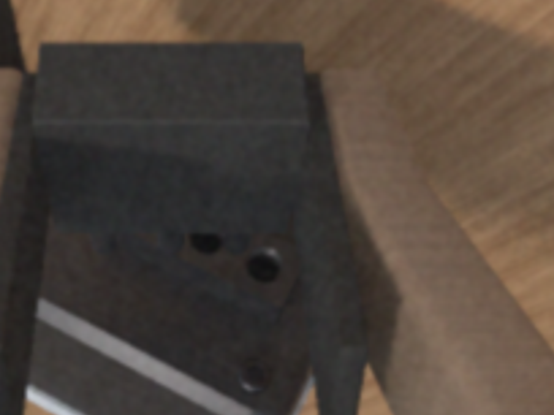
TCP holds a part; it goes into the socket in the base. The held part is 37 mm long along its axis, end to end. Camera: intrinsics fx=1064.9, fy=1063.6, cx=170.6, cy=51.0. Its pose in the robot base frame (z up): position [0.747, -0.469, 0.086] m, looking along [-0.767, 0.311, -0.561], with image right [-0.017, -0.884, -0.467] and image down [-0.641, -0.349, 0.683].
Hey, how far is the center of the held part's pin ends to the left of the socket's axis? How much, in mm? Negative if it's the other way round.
4
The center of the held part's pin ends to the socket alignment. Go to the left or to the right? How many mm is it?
right, 4 mm
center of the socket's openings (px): (207, 237)
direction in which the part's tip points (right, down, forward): [0.00, 0.55, 0.83]
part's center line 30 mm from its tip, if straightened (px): (185, 99)
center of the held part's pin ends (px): (171, 242)
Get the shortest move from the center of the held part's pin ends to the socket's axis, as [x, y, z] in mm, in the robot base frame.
[-0.2, -2.7, -5.3]
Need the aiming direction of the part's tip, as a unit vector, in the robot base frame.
[-0.99, 0.07, -0.09]
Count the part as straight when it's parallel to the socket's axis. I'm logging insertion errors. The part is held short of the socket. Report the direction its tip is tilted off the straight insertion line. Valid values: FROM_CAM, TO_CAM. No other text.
FROM_CAM
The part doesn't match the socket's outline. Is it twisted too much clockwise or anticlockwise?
anticlockwise
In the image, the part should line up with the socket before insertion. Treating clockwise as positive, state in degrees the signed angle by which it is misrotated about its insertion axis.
-28°
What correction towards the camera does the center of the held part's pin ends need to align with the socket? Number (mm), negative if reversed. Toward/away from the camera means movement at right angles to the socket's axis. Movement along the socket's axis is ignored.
-4
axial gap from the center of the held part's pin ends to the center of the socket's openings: 5 mm
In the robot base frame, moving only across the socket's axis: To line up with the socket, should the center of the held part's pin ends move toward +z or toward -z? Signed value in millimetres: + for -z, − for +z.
5
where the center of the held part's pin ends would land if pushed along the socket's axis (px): (169, 260)
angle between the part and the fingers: 70 deg
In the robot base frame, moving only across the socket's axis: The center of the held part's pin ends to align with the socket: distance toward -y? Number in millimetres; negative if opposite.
3
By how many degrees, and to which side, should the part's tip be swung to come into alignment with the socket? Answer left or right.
2 degrees, left
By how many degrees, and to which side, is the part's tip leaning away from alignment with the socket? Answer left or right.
2 degrees, right
